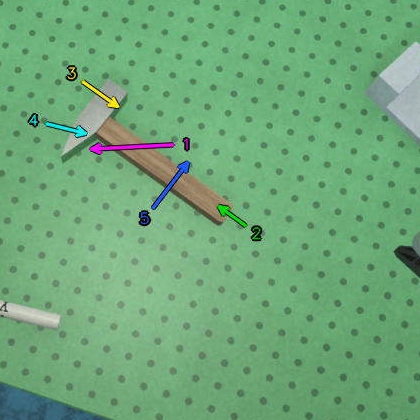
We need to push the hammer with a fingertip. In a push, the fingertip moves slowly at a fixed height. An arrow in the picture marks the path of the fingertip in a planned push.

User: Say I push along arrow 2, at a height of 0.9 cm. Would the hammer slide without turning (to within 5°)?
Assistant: Yes.
